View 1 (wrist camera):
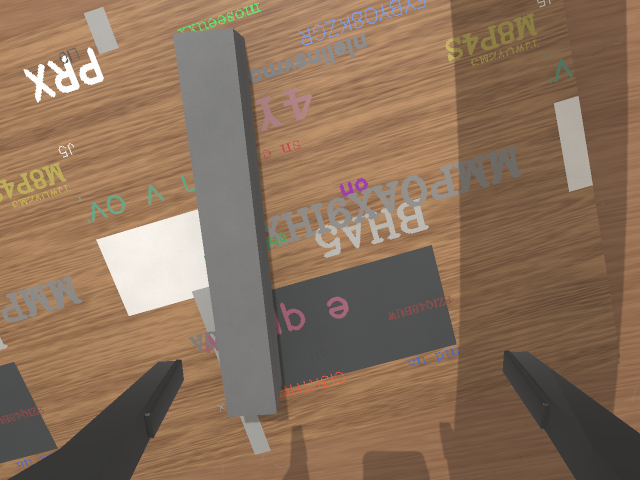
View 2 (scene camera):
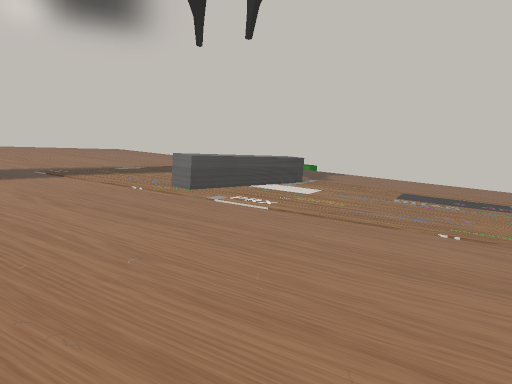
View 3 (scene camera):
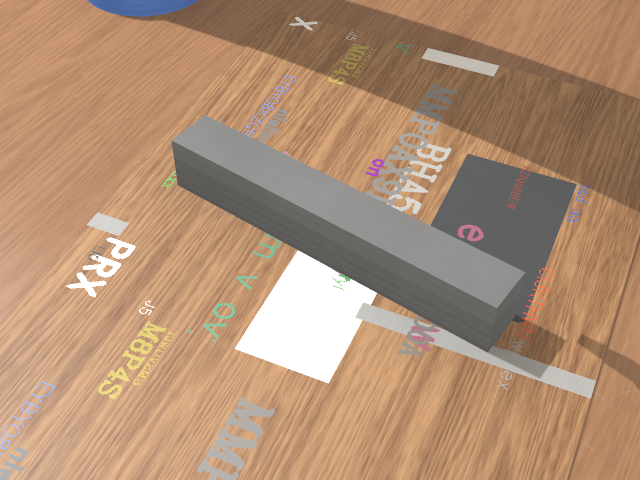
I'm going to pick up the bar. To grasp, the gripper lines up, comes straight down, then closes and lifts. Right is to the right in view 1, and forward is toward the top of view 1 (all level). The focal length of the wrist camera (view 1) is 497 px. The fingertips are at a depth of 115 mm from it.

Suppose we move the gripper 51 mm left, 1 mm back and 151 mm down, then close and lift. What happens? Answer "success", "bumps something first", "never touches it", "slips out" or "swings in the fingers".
success

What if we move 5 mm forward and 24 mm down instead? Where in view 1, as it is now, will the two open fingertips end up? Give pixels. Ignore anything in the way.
(205, 310) and (474, 302)

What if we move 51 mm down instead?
(225, 291) and (449, 285)
